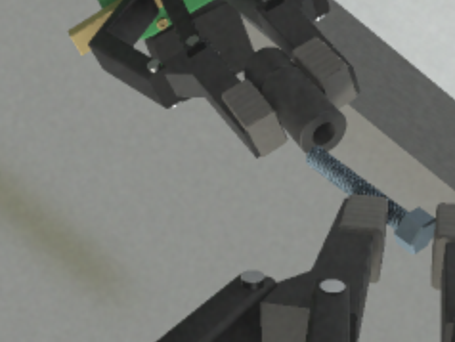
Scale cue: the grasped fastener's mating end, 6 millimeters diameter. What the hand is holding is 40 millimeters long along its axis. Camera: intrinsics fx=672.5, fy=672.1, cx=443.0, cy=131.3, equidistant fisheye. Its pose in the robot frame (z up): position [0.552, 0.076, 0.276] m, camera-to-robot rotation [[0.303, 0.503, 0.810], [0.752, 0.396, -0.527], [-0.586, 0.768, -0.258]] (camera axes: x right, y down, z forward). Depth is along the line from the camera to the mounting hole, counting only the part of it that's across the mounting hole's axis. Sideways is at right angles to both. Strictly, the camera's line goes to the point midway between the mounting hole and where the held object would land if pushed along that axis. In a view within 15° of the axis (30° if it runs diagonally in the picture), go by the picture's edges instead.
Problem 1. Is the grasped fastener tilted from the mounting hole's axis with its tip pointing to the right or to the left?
left
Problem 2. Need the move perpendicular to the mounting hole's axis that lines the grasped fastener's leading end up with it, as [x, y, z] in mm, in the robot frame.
[2.4, 1.3, -5.9]
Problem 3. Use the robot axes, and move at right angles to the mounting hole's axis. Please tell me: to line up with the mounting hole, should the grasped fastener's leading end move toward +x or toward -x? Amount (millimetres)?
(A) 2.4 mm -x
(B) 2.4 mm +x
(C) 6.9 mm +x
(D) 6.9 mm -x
B
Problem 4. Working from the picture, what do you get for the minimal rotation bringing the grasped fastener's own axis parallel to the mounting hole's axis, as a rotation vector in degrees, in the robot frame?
[10, -2, 8]
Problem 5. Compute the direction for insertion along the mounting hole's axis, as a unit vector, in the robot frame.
[0.00, -0.98, -0.21]
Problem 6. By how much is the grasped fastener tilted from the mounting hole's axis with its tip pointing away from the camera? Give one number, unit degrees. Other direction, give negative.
-8
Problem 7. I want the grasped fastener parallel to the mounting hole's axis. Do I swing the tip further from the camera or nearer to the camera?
further
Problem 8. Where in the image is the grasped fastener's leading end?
[313, 154]
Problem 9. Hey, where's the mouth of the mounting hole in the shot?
[324, 133]
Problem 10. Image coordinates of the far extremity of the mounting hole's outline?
[330, 140]
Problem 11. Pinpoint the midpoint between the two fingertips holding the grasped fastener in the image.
[410, 225]
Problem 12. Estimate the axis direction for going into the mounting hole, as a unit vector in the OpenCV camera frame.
[-0.61, -0.55, 0.57]
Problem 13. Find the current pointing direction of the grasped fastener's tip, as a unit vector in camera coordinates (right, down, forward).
[-0.77, -0.49, 0.42]
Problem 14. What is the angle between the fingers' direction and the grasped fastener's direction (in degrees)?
57
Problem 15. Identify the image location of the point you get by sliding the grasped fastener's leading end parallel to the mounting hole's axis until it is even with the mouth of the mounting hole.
[304, 144]
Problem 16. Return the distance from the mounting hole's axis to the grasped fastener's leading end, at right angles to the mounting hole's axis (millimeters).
6.5
